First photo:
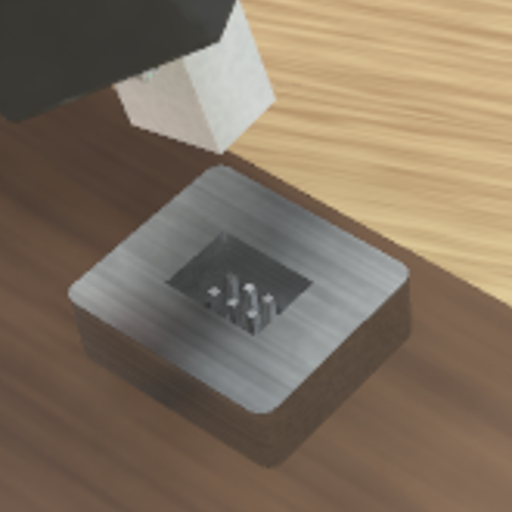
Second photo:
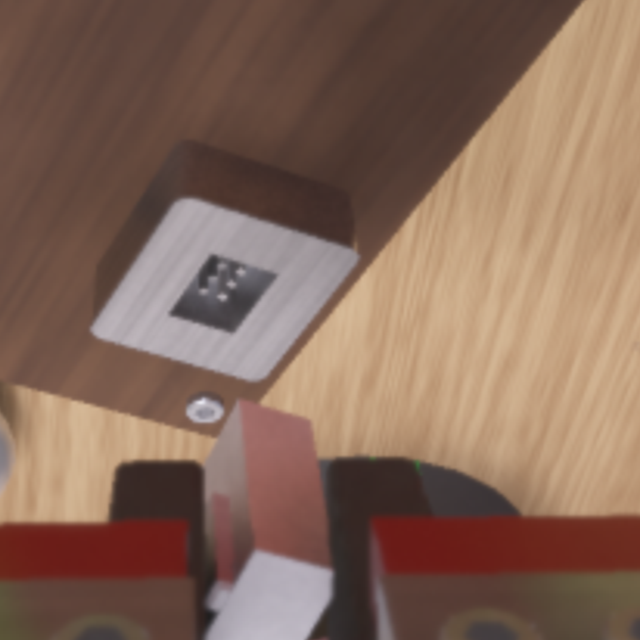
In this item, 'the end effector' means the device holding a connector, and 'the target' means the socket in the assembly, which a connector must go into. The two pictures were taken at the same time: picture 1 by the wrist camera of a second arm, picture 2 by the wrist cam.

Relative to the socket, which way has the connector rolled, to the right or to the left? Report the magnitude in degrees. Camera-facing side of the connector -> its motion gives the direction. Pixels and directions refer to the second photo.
2.2° left

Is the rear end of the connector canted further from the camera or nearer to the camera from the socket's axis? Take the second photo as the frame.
Nearer

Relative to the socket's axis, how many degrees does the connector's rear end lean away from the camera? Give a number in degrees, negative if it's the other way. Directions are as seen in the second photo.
-11.8

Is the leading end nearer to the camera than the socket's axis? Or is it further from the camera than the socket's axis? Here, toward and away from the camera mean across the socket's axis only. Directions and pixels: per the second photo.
Nearer

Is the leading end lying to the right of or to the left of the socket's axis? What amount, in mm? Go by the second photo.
2.2 mm right

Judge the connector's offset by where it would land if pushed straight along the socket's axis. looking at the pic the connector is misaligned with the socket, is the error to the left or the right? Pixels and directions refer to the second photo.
to the right

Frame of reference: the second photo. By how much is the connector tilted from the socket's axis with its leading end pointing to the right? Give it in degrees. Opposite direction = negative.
-2.5
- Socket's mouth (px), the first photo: (239, 282)
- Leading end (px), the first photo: (204, 115)
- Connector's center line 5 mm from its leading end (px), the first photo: (183, 62)
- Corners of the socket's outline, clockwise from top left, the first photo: (164, 282), (223, 230), (313, 282), (255, 337)
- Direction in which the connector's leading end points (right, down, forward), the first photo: [0.20, 0.67, 0.71]
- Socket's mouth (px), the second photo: (222, 294)
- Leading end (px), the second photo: (252, 446)
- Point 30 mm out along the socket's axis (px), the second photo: (232, 629)
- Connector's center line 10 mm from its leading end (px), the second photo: (263, 550)
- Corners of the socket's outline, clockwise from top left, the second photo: (210, 253), (279, 274), (233, 334), (167, 314)
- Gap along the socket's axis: 16.2 mm
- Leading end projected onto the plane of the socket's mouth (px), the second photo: (245, 284)
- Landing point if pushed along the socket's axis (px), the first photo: (229, 260)

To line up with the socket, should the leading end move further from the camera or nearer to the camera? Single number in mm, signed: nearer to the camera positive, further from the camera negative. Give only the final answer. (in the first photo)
+2.5

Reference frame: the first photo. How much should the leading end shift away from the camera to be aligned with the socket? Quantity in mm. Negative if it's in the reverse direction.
-2.5

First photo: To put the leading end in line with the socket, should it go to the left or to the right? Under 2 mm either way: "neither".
neither

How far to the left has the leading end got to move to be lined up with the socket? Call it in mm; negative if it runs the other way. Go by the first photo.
-0.5
